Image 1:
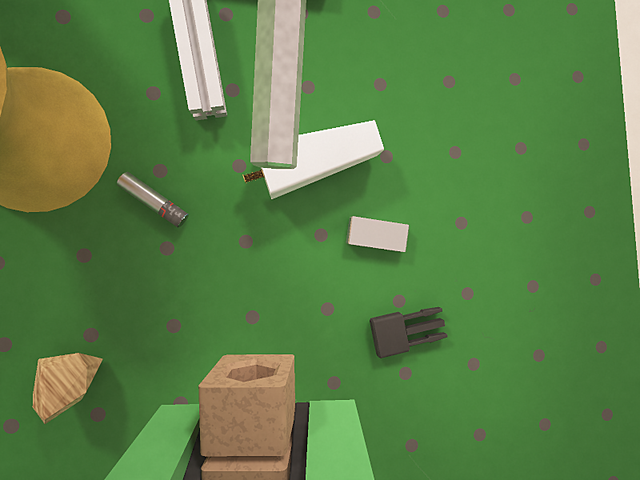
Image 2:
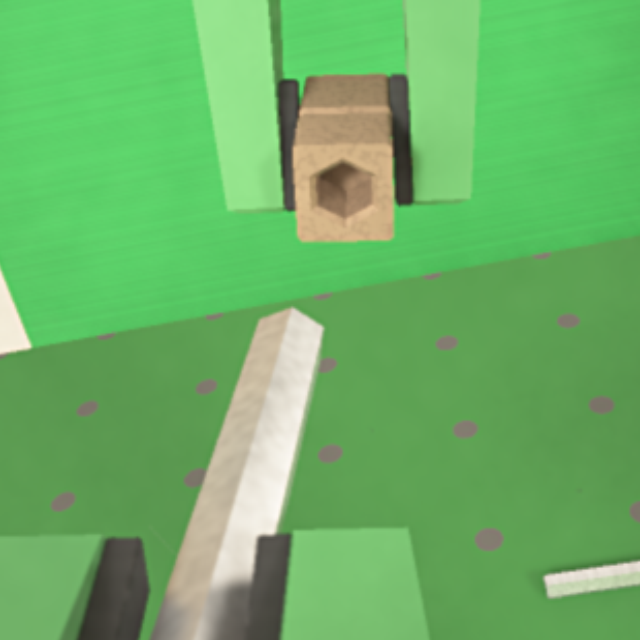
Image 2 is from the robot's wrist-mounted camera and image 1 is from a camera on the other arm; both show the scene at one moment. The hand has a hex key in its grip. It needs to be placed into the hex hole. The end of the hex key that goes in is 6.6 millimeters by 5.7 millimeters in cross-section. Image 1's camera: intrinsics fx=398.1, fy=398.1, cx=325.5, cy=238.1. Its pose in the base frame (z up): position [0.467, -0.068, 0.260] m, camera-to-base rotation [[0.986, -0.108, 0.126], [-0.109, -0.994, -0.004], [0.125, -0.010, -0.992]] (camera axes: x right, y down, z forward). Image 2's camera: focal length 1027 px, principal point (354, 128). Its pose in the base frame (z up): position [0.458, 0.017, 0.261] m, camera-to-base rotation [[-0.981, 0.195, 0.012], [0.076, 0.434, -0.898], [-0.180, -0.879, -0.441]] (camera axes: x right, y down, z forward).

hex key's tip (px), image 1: (273, 167)
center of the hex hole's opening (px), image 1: (250, 369)
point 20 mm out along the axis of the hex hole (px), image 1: (247, 228)
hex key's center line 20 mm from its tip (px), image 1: (281, 15)
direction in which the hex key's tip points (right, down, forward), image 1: [-0.06, 0.99, 0.09]
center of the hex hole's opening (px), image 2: (344, 193)
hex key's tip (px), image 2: (291, 336)
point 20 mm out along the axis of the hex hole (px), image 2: (338, 288)
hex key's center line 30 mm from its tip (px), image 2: (215, 603)
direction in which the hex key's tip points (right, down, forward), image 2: [0.10, -0.37, 0.92]
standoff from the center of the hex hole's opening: 28 mm
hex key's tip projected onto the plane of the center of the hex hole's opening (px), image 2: (309, 191)
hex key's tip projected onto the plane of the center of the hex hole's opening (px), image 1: (278, 369)

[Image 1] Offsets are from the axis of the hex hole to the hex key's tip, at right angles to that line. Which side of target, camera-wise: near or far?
Near.

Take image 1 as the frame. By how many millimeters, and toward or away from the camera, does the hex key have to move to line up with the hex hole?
1 mm away from the camera.

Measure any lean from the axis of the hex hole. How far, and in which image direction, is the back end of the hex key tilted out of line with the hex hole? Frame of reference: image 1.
4° to the right

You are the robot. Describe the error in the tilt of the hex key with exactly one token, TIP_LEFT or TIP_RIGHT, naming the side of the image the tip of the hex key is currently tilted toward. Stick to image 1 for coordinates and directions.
TIP_LEFT

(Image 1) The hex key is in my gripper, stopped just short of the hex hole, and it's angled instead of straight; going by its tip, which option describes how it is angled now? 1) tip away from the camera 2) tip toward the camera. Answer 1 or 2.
1

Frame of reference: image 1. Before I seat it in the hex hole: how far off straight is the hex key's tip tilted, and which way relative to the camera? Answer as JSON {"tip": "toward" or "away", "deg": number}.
{"tip": "away", "deg": 3}

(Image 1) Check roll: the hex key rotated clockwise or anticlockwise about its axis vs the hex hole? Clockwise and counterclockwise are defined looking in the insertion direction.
clockwise
